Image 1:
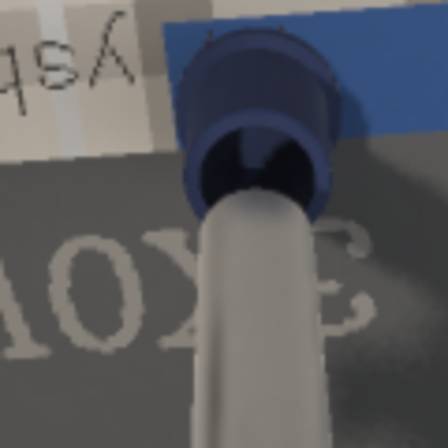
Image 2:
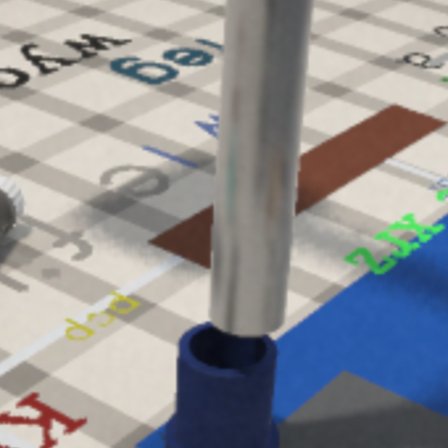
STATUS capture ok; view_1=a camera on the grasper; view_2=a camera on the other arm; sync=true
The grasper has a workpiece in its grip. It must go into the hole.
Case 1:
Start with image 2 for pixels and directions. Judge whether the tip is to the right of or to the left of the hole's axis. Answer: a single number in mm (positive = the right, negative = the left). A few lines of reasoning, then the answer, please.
Tip at (247, 315), hole at (227, 346)
Gap along the axis ≈ 9.0 mm
Pushed straight in, it lands at (244, 355)
Its miss has a component of 16.9 px to the right
Scale that way ≈ 5.3 px/mm
Offset = 16.9 / 5.3 = 3.2 mm
Answer: 3.2

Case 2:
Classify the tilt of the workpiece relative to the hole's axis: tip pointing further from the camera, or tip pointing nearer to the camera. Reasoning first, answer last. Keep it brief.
If it were straight, the workpiece would be seen about 57° from end-on
It's seen about 59° from end-on
Its rear end leans 59 - 57 = 2° further from the camera, so its tip points nearer to the camera
Answer: nearer

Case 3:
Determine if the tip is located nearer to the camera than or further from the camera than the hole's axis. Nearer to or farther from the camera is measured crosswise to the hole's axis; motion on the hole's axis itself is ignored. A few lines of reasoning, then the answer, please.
Image 2: tip at (247, 315), hole at (227, 346)
Image 1: tip at (256, 242), hole at (257, 180)
Let g be the gap along the axis, d the offset away from image 2's camera, and s the offset to the right in image 2
s ≈ 3.2 mm
In image 2 it looks 5.9 mm out along the axis: 0.83 g + 0.56 d = 5.9
In image 1 it looks 7.6 mm out along the axis: 0.42 g - 0.58 d + 0.69 s = 7.6
Solving: g = 9.0 mm, d = -2.8 mm
Answer: nearer
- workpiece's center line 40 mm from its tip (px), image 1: (260, 404)
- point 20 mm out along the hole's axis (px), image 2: (234, 255)
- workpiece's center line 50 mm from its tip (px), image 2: (265, 56)
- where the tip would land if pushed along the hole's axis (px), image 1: (256, 210)

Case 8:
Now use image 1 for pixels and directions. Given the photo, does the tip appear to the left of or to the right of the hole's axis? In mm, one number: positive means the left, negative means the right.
0.0
